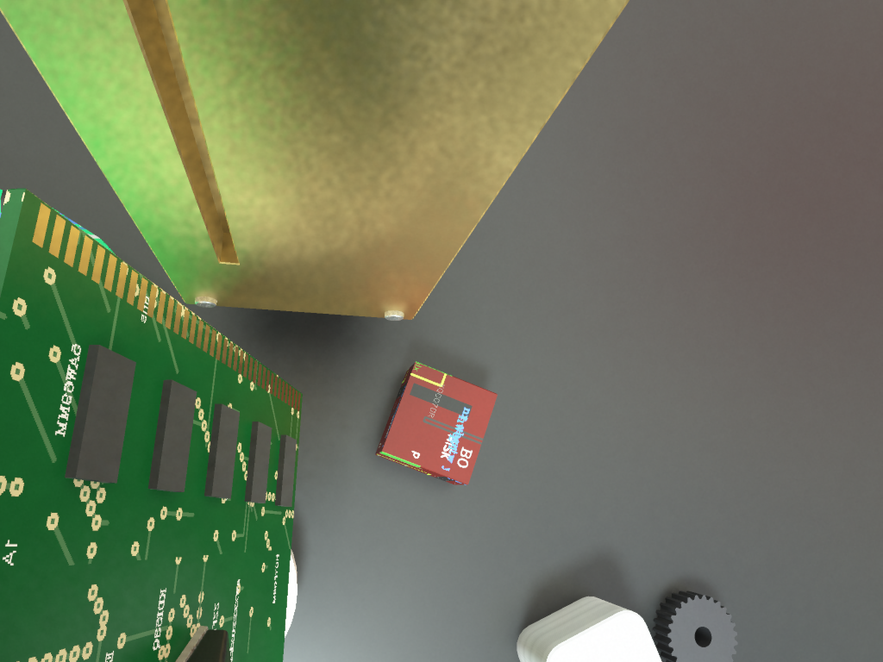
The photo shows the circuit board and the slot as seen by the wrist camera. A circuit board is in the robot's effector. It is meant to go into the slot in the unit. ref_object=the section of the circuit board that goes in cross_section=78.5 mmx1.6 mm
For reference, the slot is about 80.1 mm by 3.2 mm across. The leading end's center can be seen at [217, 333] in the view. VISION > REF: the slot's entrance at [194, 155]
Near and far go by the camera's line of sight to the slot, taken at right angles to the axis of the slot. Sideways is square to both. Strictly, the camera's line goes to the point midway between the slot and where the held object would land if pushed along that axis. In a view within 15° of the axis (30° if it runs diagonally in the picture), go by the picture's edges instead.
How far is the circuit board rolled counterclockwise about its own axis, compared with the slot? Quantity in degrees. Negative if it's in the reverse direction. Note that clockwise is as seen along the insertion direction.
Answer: 17

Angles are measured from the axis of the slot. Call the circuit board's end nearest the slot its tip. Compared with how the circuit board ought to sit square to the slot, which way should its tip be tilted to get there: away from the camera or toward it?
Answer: Toward it

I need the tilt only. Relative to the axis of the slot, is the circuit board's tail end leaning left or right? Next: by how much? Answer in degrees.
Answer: 1° left

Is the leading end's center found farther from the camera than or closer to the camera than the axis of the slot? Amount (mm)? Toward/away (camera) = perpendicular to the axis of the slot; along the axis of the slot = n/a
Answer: 14.3 mm farther

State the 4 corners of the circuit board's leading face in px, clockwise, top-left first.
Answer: [22, 198], [40, 197], [300, 391], [292, 391]

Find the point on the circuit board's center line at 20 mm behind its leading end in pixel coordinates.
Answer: [199, 479]

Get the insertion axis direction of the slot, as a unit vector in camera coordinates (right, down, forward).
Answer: [0.02, -0.97, 0.24]

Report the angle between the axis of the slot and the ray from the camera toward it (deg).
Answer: 63

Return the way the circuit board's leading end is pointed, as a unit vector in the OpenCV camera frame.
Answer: [0.00, -0.95, 0.31]

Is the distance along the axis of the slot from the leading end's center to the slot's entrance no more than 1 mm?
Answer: No

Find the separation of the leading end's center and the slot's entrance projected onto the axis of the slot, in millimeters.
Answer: 19.1

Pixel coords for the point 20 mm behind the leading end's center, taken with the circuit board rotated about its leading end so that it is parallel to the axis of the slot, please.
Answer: [202, 479]

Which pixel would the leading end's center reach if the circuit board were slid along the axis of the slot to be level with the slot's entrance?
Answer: [230, 208]
